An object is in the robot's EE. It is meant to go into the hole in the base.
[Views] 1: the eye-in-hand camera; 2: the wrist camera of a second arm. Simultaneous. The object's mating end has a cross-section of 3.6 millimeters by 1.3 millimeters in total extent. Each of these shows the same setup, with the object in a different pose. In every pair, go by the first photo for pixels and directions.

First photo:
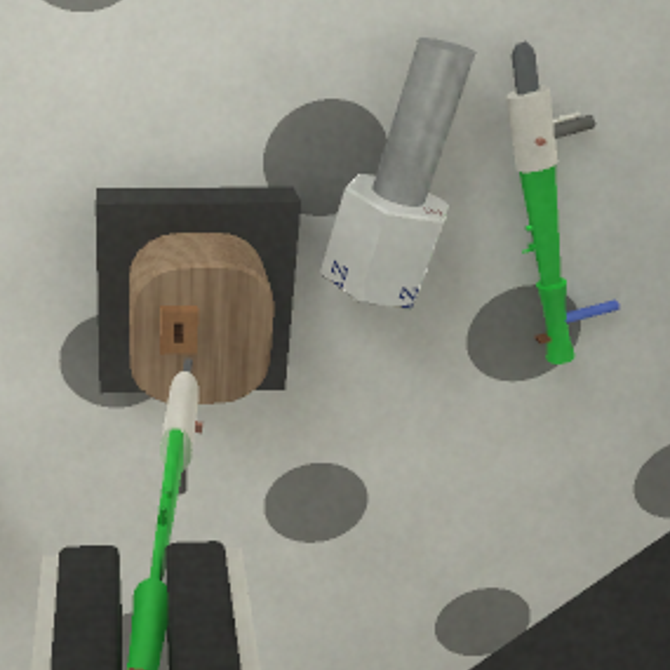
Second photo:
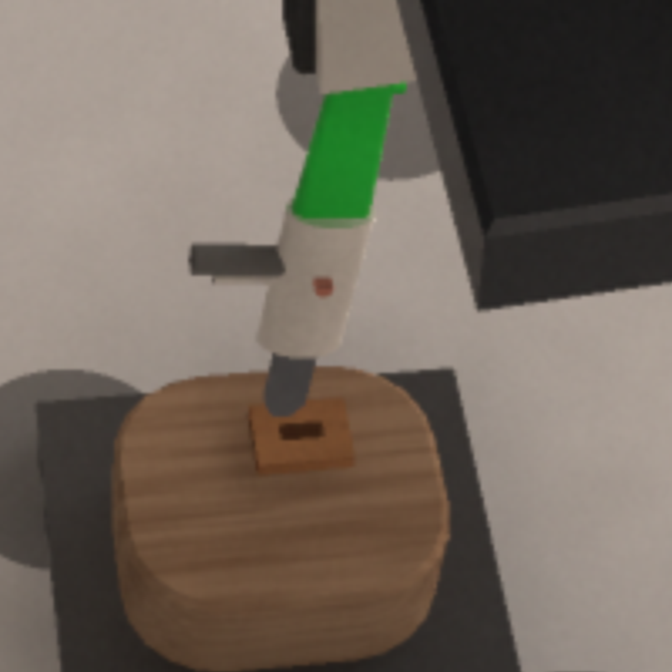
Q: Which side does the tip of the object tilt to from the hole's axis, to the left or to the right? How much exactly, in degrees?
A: right, 8°
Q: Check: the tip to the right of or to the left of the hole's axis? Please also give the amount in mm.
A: right, 1 mm
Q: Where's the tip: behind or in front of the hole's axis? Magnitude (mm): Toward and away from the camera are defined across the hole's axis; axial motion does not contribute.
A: behind, 3 mm
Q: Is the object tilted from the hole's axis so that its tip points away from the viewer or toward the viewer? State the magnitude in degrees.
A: away, 9°
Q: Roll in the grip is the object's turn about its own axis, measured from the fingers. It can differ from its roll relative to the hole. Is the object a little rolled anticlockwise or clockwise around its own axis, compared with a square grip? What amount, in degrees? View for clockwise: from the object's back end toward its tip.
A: clockwise, 2°
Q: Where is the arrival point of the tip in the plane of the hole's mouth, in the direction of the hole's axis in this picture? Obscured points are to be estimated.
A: (186, 344)
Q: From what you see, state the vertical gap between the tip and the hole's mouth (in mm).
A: 5 mm

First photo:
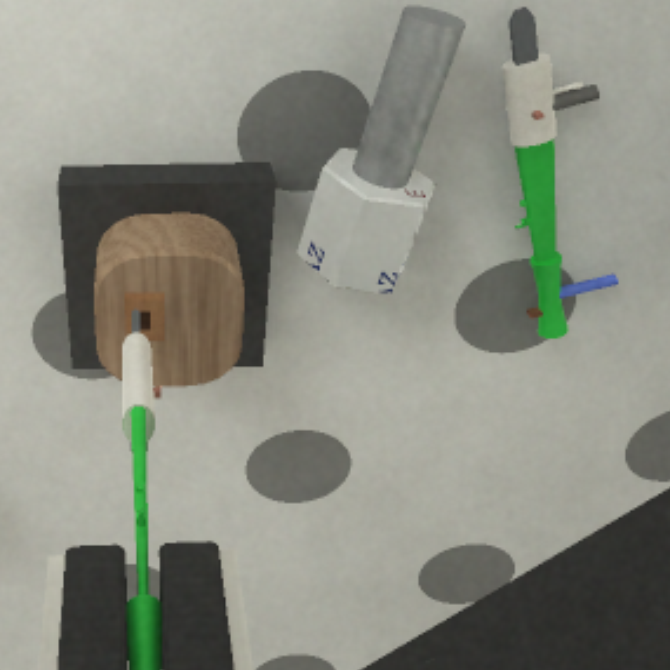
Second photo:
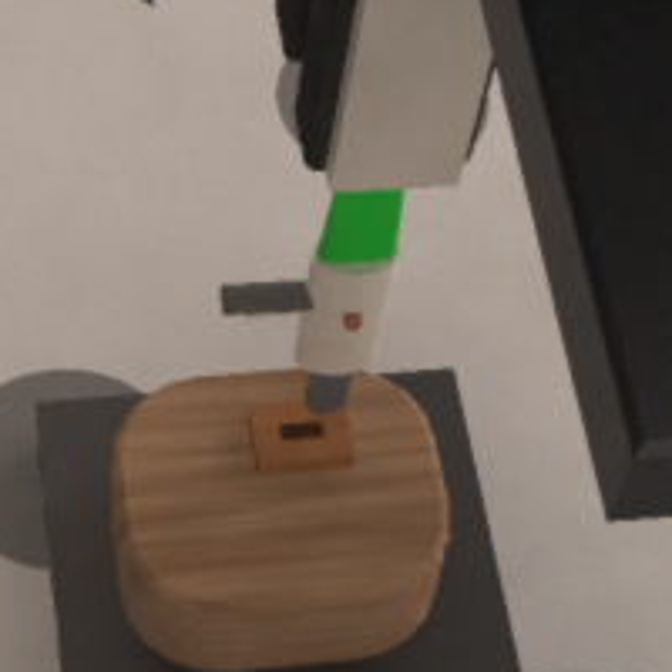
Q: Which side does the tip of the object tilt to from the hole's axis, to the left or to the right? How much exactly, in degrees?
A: left, 1°
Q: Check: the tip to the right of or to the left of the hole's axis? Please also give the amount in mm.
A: left, 2 mm
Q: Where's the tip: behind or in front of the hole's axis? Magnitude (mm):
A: in front, 2 mm
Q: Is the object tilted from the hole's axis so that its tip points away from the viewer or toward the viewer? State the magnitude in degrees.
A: away, 2°
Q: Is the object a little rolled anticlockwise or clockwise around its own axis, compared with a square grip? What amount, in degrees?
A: 0°
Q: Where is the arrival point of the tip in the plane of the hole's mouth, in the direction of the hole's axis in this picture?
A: (135, 310)
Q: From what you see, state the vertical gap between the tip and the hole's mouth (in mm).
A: 1 mm

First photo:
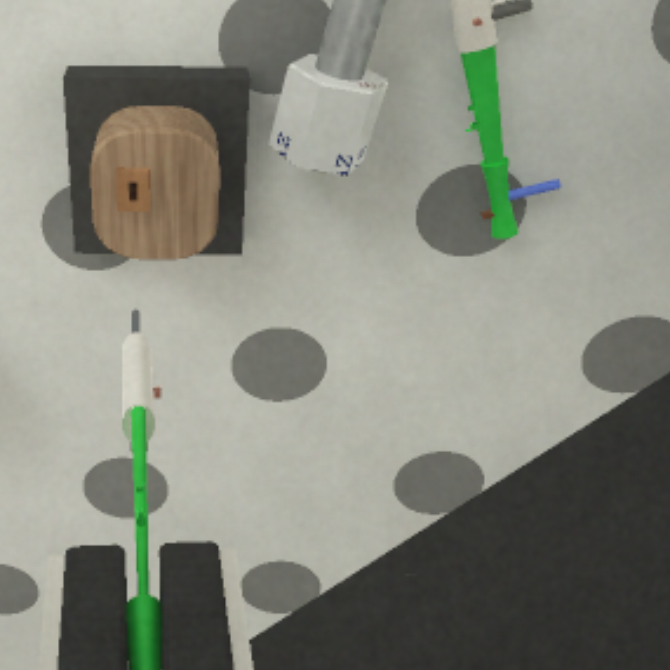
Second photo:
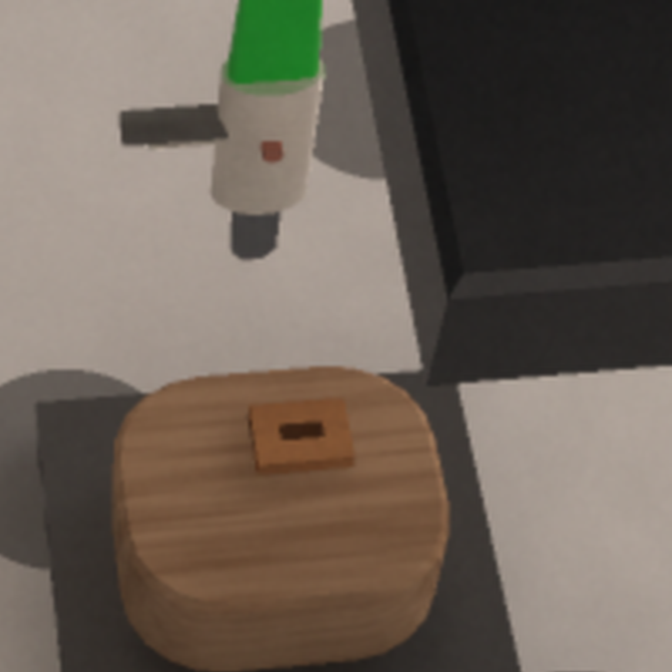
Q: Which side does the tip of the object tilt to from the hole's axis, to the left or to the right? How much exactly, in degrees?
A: left, 4°
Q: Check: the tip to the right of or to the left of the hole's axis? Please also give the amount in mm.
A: right, 3 mm
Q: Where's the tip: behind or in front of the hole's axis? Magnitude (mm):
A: behind, 6 mm
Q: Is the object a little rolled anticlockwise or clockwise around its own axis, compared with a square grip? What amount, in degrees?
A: 0°
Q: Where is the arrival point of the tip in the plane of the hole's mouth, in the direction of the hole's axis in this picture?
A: (144, 220)
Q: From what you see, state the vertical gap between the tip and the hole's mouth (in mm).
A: 29 mm

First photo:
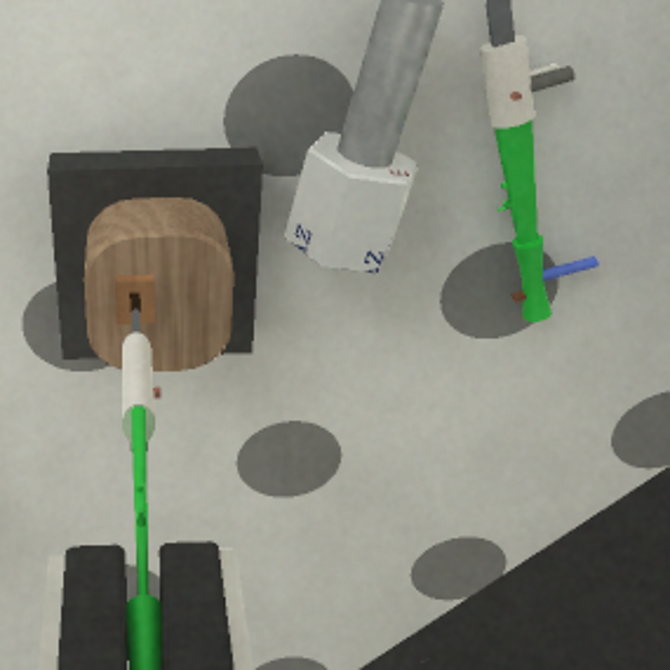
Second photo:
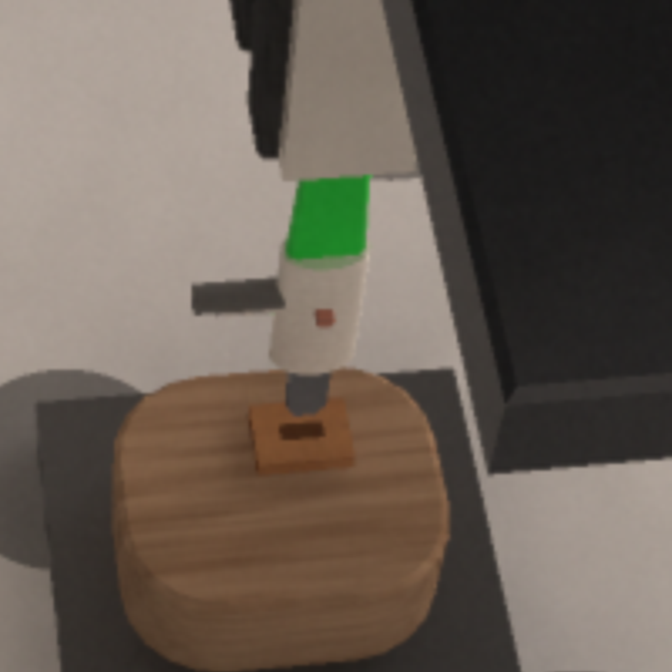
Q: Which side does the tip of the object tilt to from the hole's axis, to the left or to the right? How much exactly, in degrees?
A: 0°
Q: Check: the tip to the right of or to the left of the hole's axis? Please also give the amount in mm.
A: 0 mm
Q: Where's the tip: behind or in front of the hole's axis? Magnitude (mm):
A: 0 mm
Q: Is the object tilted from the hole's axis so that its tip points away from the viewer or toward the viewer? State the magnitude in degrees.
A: 0°
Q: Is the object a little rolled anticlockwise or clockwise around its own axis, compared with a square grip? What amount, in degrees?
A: 0°
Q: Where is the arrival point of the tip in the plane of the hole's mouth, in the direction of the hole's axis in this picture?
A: (135, 302)
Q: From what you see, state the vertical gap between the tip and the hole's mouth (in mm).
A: 3 mm
